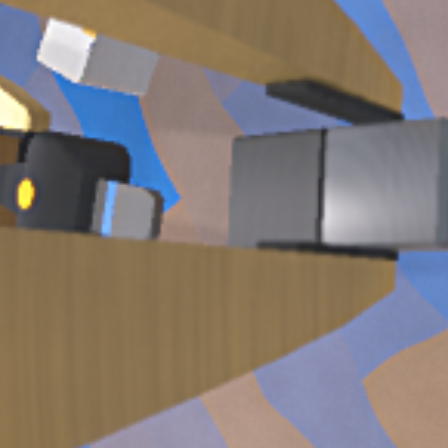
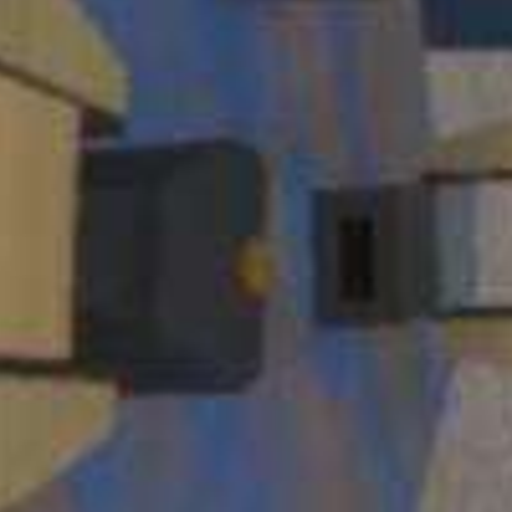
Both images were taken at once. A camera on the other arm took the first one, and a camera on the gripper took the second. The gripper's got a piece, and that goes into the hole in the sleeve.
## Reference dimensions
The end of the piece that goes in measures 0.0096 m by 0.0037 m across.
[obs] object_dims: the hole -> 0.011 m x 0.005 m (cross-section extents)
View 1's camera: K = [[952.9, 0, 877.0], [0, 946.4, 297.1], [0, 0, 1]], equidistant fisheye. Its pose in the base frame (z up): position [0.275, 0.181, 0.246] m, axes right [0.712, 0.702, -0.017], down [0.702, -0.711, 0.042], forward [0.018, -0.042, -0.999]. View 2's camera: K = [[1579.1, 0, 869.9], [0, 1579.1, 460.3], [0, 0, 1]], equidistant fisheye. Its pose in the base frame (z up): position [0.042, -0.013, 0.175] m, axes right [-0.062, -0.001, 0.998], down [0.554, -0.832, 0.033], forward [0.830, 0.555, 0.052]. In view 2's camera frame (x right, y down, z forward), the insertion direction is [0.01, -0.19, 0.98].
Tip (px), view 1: (157, 218)
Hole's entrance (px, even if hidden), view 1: (253, 197)
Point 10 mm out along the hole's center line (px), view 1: (211, 200)
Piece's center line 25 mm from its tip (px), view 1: (81, 201)
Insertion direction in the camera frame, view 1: [1.00, 0.00, -0.07]
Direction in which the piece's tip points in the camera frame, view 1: [0.98, 0.17, -0.09]
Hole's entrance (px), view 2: (354, 258)
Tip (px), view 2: (263, 293)
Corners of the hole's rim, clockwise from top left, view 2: (335, 217), (371, 215), (374, 300), (338, 301)
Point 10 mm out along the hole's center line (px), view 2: (328, 264)
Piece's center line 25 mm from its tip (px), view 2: (166, 272)
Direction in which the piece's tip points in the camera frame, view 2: [0.03, -0.02, 1.00]
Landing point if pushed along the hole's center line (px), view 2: (339, 274)
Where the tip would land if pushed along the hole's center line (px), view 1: (261, 211)
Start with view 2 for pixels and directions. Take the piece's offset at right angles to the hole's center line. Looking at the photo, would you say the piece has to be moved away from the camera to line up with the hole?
No
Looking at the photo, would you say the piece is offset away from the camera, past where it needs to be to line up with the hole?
Yes
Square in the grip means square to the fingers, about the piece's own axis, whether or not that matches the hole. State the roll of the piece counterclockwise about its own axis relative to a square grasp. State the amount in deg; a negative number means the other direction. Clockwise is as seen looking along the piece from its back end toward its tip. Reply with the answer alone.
0
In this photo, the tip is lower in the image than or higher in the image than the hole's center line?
Lower
